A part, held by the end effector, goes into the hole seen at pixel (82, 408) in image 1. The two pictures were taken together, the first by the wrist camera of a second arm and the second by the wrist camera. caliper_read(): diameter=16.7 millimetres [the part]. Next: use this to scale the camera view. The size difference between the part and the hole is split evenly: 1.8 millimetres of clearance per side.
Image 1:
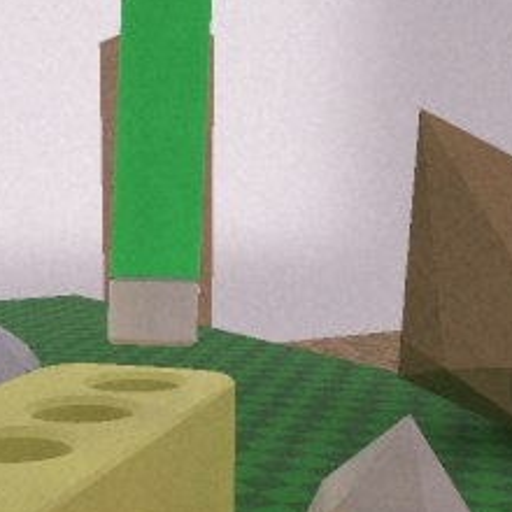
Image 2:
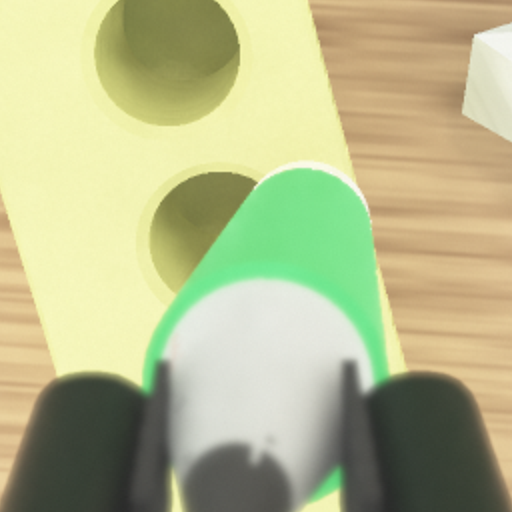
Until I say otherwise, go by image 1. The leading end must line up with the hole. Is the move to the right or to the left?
Left

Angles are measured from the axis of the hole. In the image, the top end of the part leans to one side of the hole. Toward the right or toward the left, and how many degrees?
Toward the right, 3°

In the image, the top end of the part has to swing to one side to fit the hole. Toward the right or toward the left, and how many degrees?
Toward the left, 3°

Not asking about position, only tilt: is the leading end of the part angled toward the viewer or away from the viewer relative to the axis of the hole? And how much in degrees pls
Toward, 9 degrees

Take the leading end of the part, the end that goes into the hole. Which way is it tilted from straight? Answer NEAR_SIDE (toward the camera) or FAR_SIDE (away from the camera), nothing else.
NEAR_SIDE

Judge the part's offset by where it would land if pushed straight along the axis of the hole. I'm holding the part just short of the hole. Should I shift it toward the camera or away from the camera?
I should shift it away from the camera.
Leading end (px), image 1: (151, 345)
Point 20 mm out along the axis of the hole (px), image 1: (79, 306)
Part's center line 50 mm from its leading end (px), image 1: (163, 76)
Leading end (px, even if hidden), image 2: (306, 223)
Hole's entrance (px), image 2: (220, 244)
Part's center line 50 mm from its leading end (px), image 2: (290, 286)
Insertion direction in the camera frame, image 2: [0.01, -0.16, 0.99]
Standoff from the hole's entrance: 1.26 cm
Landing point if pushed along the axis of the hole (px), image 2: (304, 199)
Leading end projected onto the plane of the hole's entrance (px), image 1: (151, 409)

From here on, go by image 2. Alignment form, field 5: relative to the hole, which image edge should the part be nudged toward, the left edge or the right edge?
Left edge
